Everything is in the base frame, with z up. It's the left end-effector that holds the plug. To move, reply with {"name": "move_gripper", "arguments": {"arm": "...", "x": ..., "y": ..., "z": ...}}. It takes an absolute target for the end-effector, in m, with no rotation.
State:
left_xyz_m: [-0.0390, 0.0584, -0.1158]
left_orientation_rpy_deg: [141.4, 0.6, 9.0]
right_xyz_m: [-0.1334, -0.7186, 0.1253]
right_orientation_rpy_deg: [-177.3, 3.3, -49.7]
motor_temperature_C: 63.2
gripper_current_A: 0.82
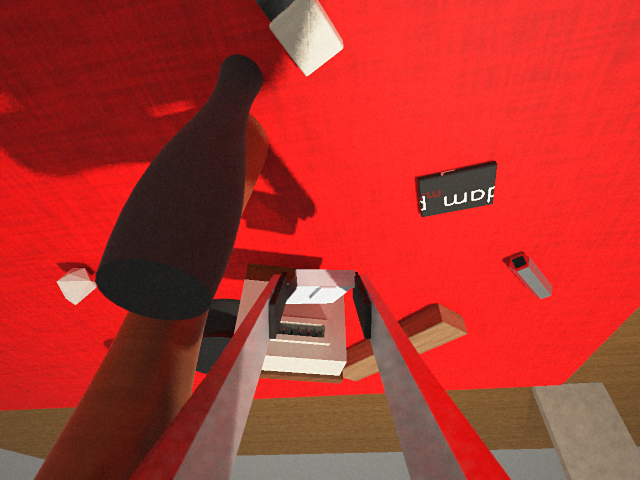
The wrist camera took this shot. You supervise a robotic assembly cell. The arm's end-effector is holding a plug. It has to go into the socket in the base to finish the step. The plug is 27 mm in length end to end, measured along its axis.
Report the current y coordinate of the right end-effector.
-0.7186 m
